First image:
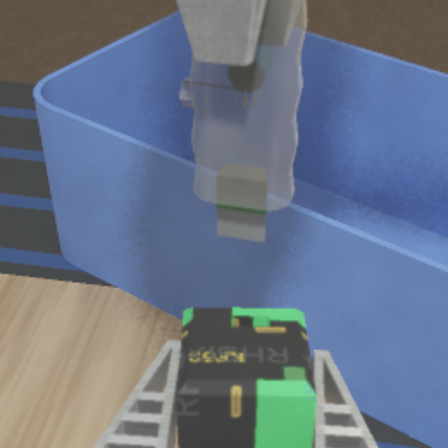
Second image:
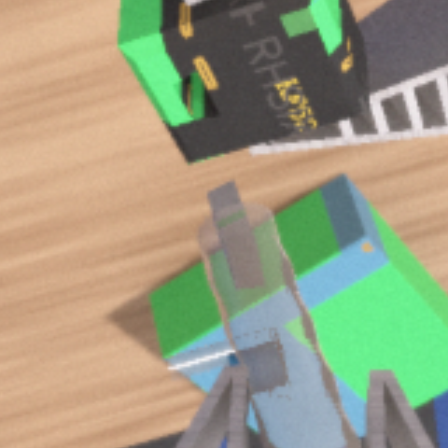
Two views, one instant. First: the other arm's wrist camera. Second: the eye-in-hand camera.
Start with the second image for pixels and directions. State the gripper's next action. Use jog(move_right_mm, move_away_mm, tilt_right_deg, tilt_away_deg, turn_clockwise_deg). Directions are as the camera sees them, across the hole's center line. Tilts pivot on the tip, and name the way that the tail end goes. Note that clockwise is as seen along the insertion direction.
jog(-3.8, -0.6, -14, 5, -13)
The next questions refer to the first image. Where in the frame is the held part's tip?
[243, 232]
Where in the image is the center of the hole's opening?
[251, 321]
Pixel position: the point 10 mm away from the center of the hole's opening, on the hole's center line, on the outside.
[253, 271]
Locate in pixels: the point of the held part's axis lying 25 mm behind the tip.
[245, 90]
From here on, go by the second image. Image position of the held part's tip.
[224, 205]
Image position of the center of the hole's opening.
[195, 98]
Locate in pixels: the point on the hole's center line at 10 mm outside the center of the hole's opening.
[194, 151]
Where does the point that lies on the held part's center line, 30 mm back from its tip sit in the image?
[286, 380]
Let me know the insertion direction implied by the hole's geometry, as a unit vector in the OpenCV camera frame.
[-0.03, -0.85, 0.52]
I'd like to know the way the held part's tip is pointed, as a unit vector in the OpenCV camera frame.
[-0.27, -0.78, 0.56]
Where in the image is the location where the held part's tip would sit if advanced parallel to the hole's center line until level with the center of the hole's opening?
[224, 102]
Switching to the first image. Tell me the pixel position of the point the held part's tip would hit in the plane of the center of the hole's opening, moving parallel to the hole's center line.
[240, 330]
